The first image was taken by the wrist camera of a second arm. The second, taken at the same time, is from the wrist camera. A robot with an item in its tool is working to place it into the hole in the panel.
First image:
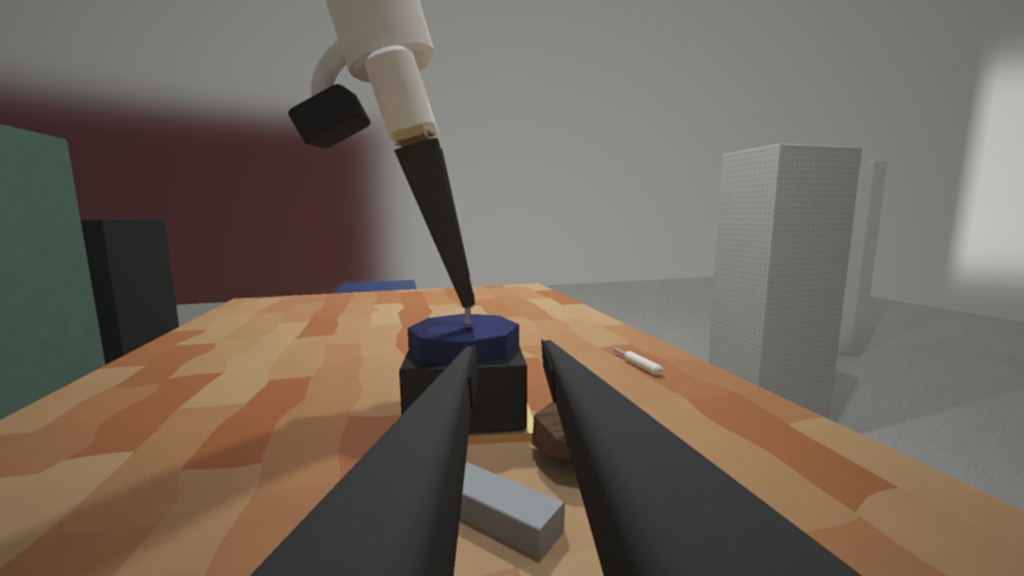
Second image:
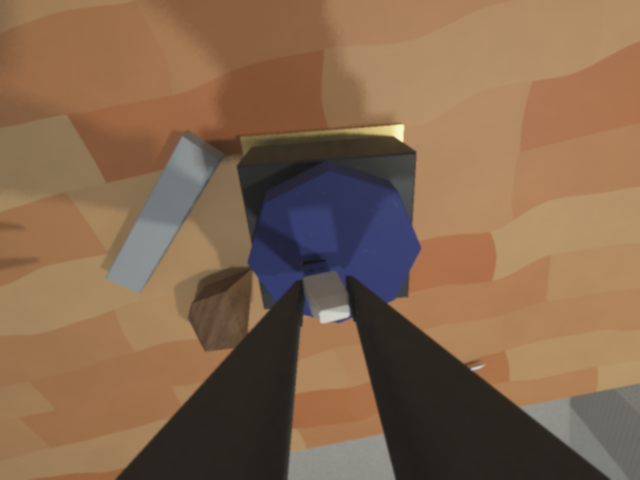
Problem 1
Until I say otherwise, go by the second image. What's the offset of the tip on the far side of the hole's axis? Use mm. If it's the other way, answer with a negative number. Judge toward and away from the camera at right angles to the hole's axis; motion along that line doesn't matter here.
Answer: -0.8
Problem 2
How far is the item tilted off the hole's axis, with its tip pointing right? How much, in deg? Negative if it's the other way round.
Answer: -13
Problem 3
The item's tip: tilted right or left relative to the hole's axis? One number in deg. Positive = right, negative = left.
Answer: -13
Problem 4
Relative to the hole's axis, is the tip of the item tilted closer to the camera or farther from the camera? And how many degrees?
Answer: Closer, 1°
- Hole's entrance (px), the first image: [468, 328]
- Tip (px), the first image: [467, 324]
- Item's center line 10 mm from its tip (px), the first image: [467, 310]
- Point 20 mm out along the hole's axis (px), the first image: [468, 302]
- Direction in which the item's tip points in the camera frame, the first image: [0.00, 1.00, -0.05]
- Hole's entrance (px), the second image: [313, 264]
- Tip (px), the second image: [313, 267]
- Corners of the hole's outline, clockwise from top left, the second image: [300, 261], [325, 259], [326, 267], [301, 269]
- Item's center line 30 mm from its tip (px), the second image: [331, 305]
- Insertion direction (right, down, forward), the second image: [-0.05, -0.44, 0.89]
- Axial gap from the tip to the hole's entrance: 3.8 mm
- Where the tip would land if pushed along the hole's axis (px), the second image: [313, 263]
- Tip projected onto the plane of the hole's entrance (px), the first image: [467, 328]
